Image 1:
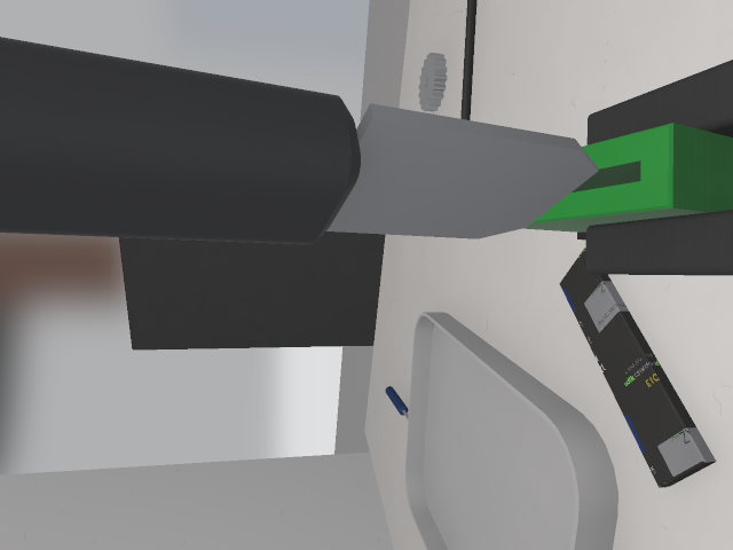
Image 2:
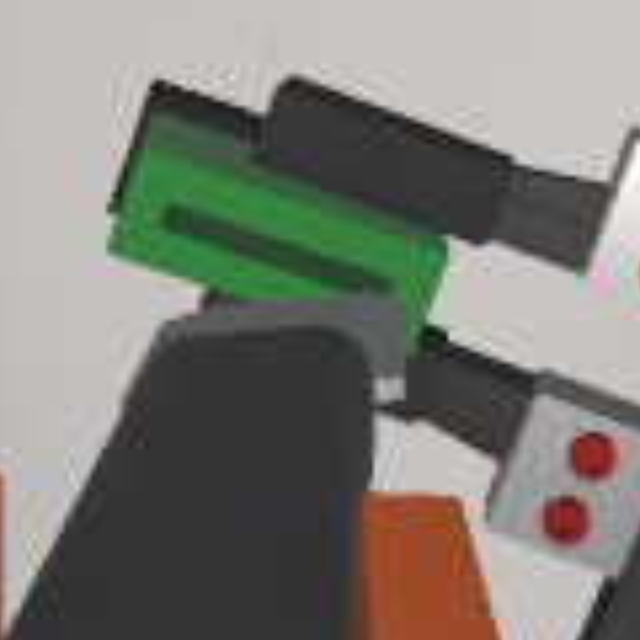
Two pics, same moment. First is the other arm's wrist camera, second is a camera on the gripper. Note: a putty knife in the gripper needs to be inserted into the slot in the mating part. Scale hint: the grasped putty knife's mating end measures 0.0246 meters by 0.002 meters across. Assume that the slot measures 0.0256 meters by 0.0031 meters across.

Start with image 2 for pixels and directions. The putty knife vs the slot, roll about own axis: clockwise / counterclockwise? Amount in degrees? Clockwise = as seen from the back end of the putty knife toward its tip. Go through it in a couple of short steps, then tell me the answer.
Across its tip, its midline runs from [210, 311] to [369, 296]
Matched to the slot, that would run from [214, 276] to [364, 330]
So it's rolled about 26° counterclockwise
=> Counterclockwise, 26 degrees

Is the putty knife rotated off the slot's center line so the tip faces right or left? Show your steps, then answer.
Tip at [289, 303]
50 mm back along its center line: [249, 438]
If it were straight, that would be at [286, 455]
The difference has a component of 37.2 px left
At about 12.3 px/mm, that's 37.2 / 12.3 = 3.0 mm
Its back end leans asin(3.0 / 50) = 3° that way, so its tip points right
=> Right

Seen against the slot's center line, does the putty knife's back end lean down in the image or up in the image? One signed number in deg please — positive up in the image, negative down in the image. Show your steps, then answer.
Tip at [289, 303]
50 mm back along its center line: [249, 438]
If it were straight, that would be at [286, 455]
The difference has a component of 16.4 px up in the image
At about 11.7 px/mm, that's 16.4 / 11.7 = 1.4 mm
Its back end leans asin(1.4 / 50) = 2° that way, so its tip points down in the image
=> 2

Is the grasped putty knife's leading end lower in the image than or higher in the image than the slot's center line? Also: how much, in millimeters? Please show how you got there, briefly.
Tip at [289, 303], slot at [277, 253]
Gap along the axis ≈ 5.5 mm
Pushed straight in, it lands at [289, 290]
Its miss has a component of 36.6 px down in the image
Scale that way ≈ 9.21 px/mm
Offset = 36.6 / 9.21 = 4.0 mm
=> Lower, 4.0 mm

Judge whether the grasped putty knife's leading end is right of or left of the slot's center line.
Right

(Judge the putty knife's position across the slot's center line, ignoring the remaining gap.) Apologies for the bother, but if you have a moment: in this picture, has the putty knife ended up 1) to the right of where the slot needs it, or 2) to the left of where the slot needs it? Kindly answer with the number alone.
1
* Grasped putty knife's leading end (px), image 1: [558, 199]
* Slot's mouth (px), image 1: [569, 184]
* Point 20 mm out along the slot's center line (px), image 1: [479, 172]
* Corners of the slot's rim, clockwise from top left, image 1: [514, 186], [640, 160], [640, 181], [514, 202]
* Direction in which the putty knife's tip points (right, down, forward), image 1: [0.91, 0.01, 0.40]
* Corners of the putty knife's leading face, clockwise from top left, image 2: [209, 306], [368, 291], [369, 300], [210, 315]
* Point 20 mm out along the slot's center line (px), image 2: [275, 300]
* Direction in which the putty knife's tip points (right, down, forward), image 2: [0.14, -0.21, 0.97]
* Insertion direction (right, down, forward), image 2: [0.08, -0.24, 0.97]
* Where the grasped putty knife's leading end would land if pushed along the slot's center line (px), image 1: [581, 201]

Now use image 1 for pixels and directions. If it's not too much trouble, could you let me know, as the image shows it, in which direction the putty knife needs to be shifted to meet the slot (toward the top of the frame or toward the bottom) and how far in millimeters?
Toward the top of the frame, 2.6 mm

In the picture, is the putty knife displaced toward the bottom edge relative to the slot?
Yes
